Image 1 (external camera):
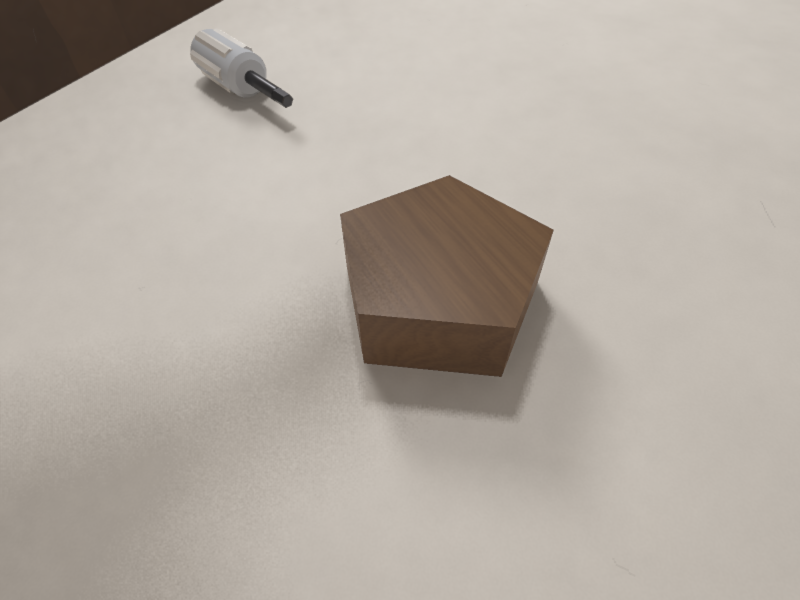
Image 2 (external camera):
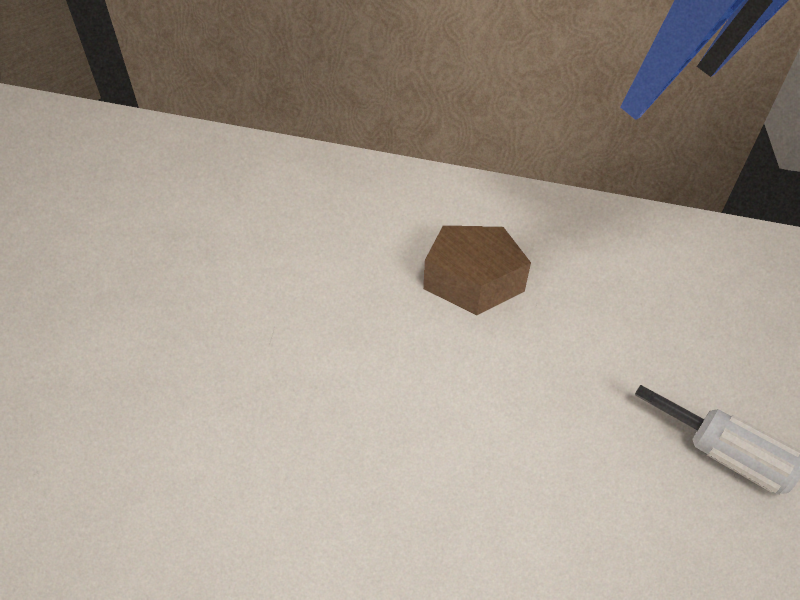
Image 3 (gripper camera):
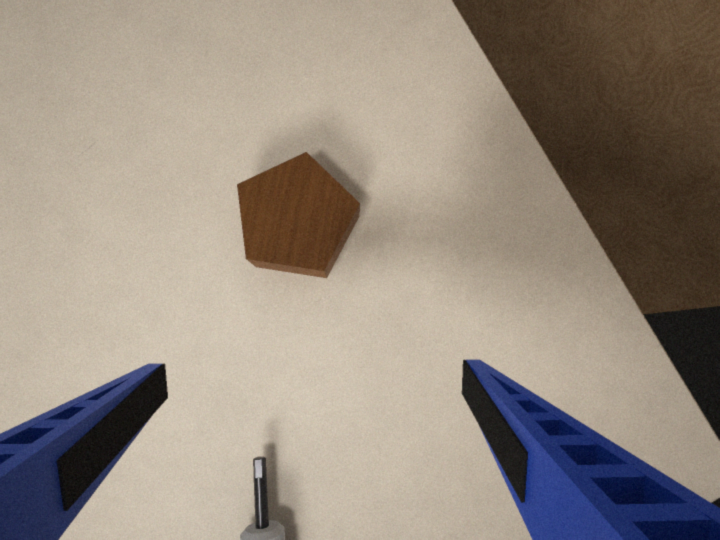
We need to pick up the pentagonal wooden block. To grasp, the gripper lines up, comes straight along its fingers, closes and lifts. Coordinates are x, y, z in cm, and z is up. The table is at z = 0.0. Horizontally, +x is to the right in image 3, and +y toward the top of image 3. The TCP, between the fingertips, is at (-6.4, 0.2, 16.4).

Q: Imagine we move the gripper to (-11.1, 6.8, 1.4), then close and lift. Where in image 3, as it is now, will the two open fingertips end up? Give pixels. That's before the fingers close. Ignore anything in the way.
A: (200, 252) and (325, 251)

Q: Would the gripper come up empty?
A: Yes.

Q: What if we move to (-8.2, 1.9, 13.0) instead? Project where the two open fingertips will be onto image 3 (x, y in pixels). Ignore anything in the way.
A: (160, 321) and (385, 318)

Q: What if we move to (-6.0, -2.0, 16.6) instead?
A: (172, 471) and (481, 466)

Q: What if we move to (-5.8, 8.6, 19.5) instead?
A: (165, 10) and (508, 11)

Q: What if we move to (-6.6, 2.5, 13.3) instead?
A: (204, 304) and (432, 302)

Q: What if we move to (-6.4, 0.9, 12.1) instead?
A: (218, 351) and (432, 349)

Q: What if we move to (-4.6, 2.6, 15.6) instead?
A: (246, 293) and (512, 290)

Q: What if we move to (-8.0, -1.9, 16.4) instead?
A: (96, 466) and (403, 461)
